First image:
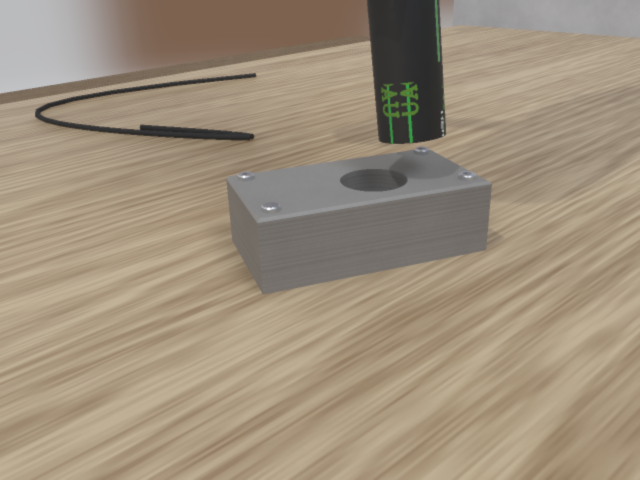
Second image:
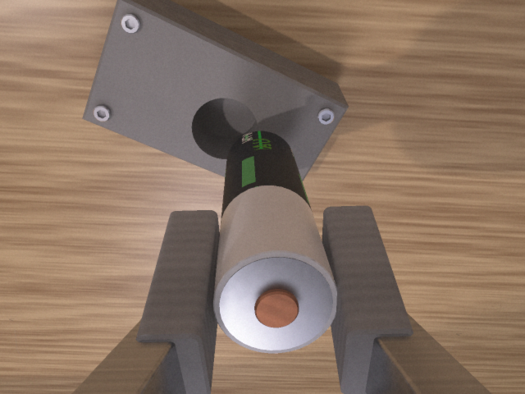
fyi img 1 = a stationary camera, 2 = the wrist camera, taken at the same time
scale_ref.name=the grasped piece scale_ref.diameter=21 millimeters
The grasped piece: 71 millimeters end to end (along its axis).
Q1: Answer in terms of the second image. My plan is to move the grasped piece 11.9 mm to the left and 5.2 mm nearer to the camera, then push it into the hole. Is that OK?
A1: Not yet. Swing the grasped piece's back end 8 deg further from the camera, pivoting on its leading end. Then make that move, and slide it straight in.
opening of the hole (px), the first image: (373, 179)
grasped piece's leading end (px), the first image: (412, 138)
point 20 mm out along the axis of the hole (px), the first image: (374, 117)
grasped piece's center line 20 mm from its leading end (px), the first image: (407, 72)
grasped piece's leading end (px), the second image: (260, 163)
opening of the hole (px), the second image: (224, 129)
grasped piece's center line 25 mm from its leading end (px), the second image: (264, 196)
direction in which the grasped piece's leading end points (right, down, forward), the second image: [-0.04, -0.41, 0.91]
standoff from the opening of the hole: 12.0 mm
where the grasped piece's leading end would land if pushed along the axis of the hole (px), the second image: (260, 146)
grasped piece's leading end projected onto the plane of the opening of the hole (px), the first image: (411, 174)
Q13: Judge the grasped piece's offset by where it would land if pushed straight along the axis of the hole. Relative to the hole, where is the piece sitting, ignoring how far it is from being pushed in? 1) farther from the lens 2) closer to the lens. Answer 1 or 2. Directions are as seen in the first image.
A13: 1
